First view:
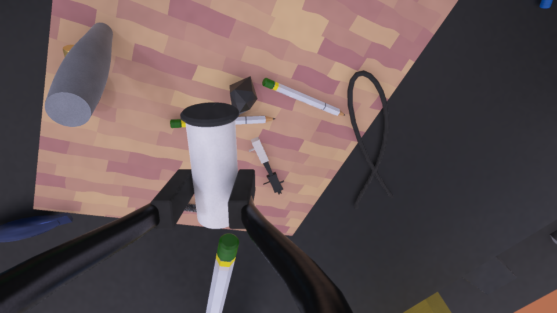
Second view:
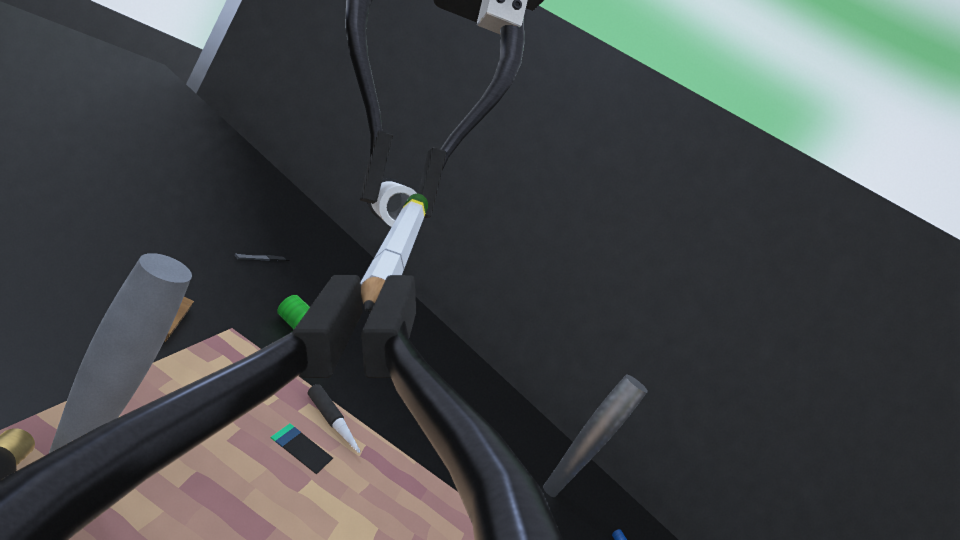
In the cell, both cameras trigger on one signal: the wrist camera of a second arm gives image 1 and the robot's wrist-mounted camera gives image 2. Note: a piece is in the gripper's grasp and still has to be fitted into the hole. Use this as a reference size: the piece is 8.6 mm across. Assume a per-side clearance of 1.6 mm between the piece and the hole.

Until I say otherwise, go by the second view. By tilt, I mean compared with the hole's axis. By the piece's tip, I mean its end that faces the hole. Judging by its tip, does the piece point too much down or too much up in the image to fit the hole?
up
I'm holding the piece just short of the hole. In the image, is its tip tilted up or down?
Up
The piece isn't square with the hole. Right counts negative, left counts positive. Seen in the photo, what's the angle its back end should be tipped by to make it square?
-15°
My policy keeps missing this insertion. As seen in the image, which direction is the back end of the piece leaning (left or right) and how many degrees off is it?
Left, 15 degrees
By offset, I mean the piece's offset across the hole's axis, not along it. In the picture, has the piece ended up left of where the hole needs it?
No
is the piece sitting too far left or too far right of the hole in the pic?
too far right
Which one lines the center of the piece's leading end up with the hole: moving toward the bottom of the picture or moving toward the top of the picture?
down
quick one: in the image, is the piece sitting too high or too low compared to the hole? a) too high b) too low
a
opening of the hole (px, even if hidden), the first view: [219, 215]
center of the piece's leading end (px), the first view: [229, 240]
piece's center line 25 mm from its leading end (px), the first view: [222, 271]
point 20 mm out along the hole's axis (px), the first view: [222, 251]
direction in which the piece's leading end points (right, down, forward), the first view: [0.22, -0.75, -0.62]
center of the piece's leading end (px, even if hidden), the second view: [417, 203]
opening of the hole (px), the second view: [401, 207]
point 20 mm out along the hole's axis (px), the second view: [408, 212]
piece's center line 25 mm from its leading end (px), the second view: [410, 219]
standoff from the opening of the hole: 0.010 m
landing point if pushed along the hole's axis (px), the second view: [413, 201]
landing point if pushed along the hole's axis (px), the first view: [228, 220]
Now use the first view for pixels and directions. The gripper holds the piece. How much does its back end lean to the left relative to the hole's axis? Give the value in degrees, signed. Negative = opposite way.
10
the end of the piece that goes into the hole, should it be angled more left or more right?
left
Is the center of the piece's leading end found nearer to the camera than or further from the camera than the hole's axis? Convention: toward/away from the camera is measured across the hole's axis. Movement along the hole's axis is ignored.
nearer
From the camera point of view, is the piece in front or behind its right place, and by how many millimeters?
In front, 4 mm
